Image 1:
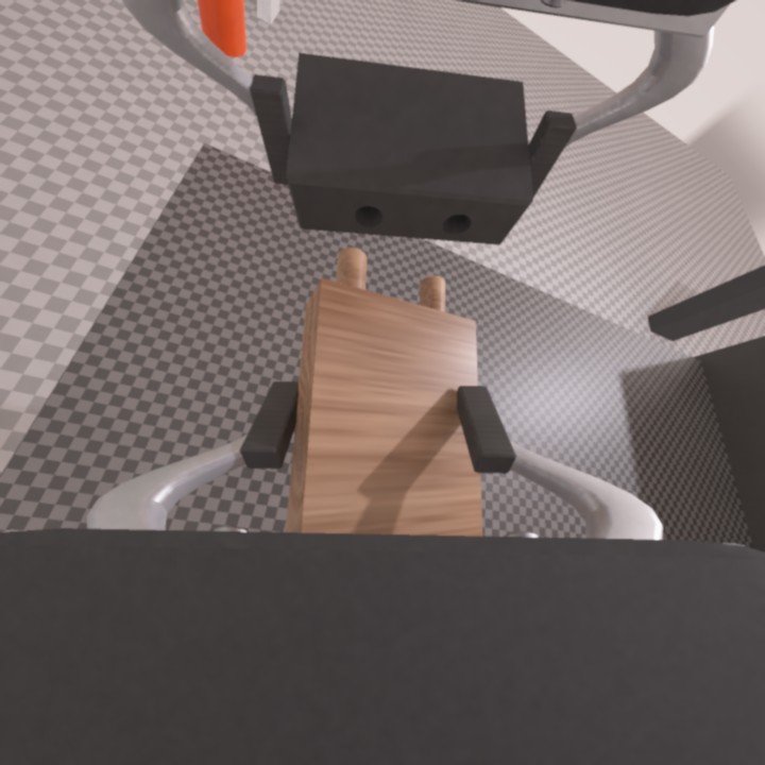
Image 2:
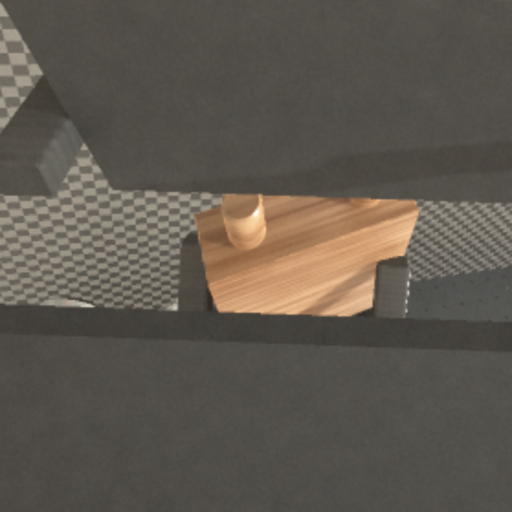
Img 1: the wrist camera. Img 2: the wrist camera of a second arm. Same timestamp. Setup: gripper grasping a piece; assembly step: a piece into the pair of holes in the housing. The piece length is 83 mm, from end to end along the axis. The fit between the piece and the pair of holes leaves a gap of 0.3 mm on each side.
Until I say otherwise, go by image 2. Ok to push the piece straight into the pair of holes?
No. Turn the piece 22° anticlockwise, as seen from its rear end. Shift the piece 5.7 mm to the right and 1.7 mm nearer to the camera. Then push it straight in.

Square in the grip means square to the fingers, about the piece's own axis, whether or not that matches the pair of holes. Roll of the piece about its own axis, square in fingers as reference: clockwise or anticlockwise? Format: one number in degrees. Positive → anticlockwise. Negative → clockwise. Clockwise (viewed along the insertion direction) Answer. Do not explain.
-26

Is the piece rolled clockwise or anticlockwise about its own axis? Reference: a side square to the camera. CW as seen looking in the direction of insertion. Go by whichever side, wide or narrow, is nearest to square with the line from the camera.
clockwise
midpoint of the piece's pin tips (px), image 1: [395, 269]
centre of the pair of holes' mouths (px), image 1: [413, 221]
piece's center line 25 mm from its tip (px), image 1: [393, 341]
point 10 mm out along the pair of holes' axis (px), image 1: [413, 247]
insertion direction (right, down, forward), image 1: [0.02, -0.98, 0.19]
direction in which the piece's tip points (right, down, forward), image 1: [0.03, -0.98, 0.20]
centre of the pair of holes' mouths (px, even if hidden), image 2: [335, 144]
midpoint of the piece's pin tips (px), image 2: [307, 180]
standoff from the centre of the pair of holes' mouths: 17.5 mm
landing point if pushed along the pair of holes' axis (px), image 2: [306, 136]
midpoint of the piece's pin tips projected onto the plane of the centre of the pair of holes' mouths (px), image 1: [395, 223]
